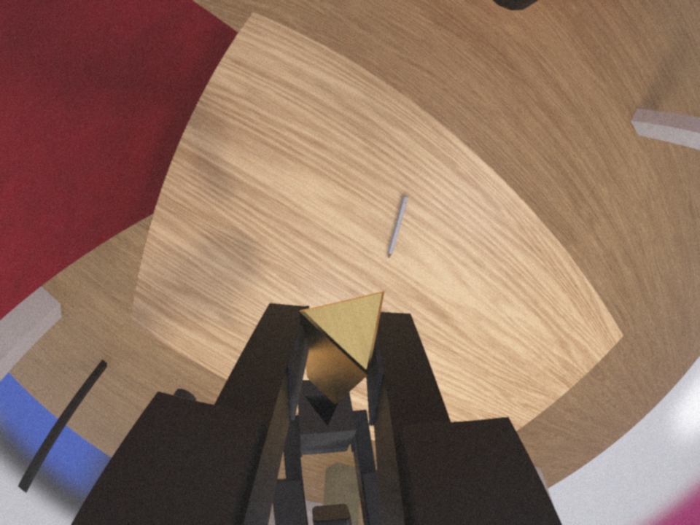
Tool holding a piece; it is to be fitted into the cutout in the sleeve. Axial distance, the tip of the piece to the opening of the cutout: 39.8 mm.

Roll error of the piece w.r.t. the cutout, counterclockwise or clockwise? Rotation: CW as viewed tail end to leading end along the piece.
counterclockwise

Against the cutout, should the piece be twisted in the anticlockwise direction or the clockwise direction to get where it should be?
clockwise

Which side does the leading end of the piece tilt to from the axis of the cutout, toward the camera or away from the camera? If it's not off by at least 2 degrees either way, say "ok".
away

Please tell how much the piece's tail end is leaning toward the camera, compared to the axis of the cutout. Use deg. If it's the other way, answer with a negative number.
+20

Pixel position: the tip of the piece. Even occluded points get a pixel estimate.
(328, 383)

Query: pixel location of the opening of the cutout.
(324, 404)

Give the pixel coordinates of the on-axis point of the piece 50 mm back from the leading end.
(334, 369)

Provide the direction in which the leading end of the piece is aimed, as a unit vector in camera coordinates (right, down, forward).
[-0.11, 0.49, 0.86]

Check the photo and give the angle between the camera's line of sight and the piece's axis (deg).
8 degrees

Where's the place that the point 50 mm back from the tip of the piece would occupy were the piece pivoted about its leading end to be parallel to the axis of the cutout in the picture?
(334, 336)

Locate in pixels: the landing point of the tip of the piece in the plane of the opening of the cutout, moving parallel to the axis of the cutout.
(325, 407)
